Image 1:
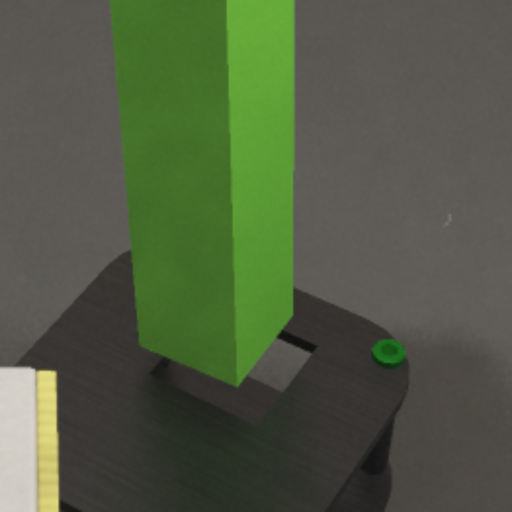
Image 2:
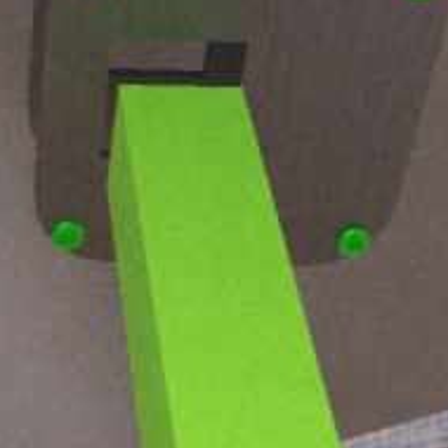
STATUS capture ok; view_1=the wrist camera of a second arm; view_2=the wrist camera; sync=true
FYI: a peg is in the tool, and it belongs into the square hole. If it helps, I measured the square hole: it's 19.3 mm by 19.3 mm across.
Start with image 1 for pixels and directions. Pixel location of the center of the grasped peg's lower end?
(216, 330)
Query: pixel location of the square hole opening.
(233, 359)
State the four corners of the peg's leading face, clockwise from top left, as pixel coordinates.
(197, 278), (292, 315), (237, 387), (139, 345)
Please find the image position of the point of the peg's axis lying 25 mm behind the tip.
(211, 209)
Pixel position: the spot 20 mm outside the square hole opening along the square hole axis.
(238, 269)
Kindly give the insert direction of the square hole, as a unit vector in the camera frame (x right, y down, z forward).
[0.05, 0.73, 0.68]
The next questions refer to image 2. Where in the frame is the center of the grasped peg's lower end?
(172, 138)
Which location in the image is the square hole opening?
(171, 102)
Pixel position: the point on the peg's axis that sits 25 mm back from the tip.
(193, 245)
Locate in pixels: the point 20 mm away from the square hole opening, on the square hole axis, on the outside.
(188, 174)
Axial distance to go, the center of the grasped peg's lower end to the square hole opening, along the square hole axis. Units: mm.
4.8 mm
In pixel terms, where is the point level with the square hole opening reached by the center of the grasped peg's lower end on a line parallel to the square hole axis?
(168, 122)
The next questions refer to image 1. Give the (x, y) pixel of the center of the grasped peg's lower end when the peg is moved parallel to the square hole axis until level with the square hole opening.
(215, 351)
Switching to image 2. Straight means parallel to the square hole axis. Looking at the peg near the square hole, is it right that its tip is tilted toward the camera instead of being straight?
Yes
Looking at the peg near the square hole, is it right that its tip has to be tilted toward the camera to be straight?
No
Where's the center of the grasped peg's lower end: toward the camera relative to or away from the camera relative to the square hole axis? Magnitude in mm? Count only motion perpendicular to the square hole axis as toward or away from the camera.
away, 3.2 mm
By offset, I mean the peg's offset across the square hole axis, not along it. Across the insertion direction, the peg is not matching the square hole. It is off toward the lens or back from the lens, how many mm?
Back from the lens, 3.2 mm.
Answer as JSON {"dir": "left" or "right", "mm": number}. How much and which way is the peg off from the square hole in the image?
{"dir": "left", "mm": 1.1}
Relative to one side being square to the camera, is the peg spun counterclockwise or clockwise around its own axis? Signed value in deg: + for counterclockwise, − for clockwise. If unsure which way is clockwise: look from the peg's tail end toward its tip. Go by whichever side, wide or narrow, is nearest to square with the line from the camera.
-17
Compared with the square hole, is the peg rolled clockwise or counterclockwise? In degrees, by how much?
0°
